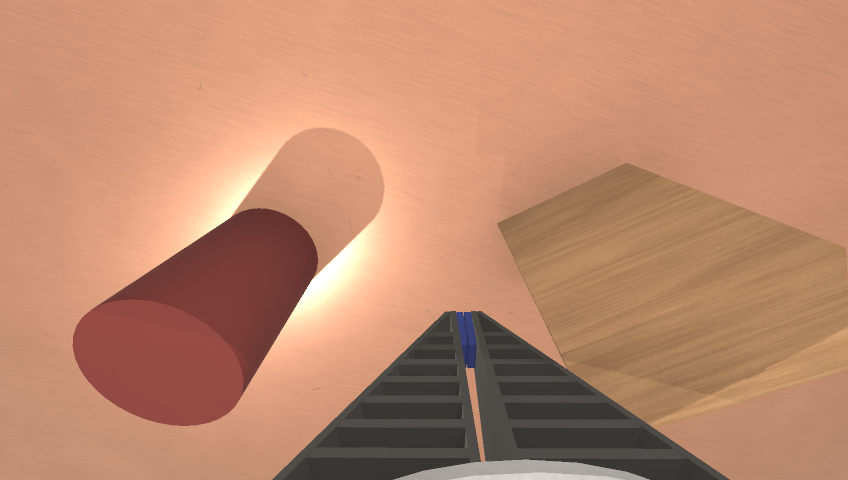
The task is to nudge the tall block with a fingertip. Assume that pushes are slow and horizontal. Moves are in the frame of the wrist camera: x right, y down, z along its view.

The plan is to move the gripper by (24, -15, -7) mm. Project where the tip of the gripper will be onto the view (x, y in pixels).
(547, 279)

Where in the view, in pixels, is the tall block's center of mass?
(617, 272)

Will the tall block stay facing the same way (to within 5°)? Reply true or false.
false
